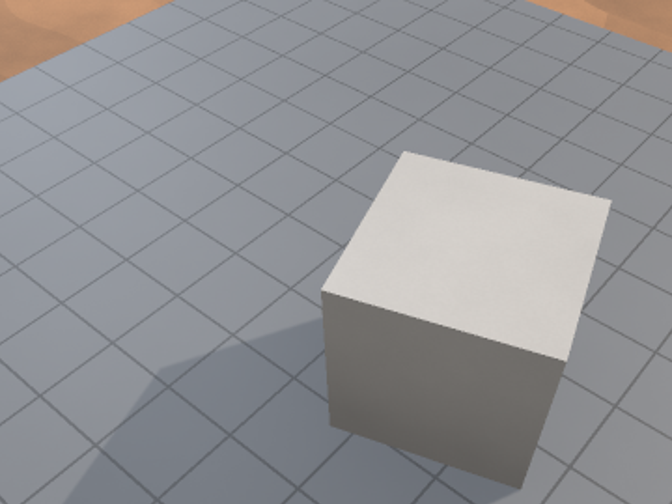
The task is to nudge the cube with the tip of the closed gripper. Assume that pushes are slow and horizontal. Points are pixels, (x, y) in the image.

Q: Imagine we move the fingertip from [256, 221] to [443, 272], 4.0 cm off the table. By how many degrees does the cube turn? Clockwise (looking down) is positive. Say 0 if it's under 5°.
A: 0
